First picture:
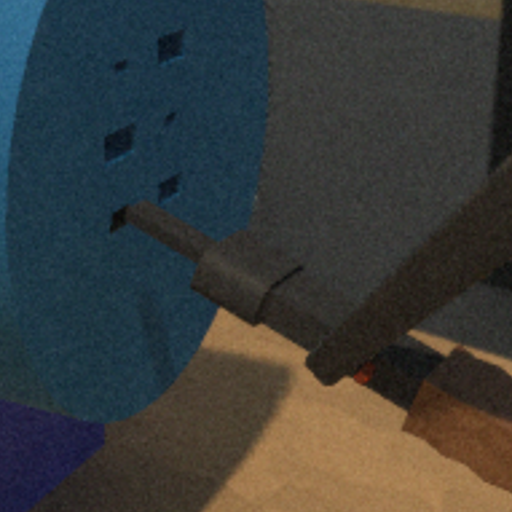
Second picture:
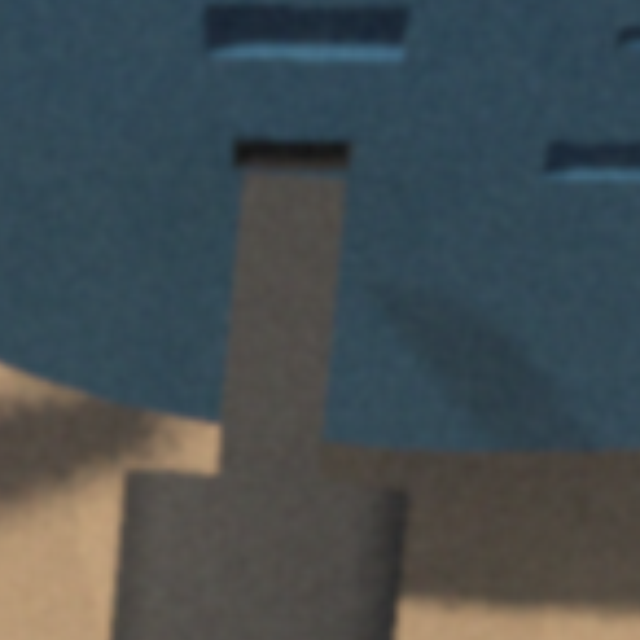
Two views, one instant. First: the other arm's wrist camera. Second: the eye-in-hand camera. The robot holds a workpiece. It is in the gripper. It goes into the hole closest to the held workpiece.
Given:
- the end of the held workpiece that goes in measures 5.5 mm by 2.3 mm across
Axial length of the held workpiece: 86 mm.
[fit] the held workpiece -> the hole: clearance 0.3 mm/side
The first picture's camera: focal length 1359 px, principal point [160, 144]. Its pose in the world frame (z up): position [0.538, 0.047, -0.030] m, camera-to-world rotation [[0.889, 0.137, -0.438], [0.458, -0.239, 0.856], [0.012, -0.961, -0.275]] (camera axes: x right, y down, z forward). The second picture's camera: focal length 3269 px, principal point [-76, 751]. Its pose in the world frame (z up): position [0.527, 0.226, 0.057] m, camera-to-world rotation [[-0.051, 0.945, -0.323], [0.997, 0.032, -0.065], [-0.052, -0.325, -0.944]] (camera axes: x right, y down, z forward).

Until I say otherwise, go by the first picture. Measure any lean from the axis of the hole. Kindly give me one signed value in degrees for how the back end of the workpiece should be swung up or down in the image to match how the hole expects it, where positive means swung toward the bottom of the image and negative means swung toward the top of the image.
-19.1°
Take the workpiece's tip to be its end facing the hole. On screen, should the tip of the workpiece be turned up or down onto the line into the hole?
down
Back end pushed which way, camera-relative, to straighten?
Toward the camera.
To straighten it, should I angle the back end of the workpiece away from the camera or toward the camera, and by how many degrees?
Toward the camera, 3.8 degrees
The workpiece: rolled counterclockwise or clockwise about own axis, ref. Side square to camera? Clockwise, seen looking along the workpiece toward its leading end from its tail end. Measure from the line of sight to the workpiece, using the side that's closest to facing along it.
counterclockwise
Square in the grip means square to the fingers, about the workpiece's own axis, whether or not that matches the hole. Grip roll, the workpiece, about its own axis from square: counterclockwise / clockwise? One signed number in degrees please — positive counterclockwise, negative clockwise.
0.6
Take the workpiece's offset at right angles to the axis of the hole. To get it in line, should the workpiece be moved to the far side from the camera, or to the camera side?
To the far side from the camera, 1 mm.
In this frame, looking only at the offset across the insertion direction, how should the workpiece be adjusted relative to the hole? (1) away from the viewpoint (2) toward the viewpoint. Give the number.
1
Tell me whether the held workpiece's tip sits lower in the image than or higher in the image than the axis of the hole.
higher
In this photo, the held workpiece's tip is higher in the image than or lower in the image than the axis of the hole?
higher
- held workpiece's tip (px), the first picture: [134, 209]
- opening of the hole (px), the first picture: [120, 218]
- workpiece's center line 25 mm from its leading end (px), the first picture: [262, 285]
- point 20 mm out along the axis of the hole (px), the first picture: [230, 238]
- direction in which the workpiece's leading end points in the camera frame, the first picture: [-0.81, -0.46, 0.37]
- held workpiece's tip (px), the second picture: [294, 179]
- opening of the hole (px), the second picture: [291, 155]
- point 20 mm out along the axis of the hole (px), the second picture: [286, 488]
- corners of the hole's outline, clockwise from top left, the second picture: [237, 140], [349, 142], [345, 169], [234, 167]
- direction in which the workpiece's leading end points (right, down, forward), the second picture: [0.09, -1.00, -0.01]
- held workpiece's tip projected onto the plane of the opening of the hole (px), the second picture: [295, 137]
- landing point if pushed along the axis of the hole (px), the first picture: [120, 206]
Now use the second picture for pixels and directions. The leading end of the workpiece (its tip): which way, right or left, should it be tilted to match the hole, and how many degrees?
Left, 4.3°
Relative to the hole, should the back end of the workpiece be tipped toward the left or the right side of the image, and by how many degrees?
Toward the right side, 4.3 degrees
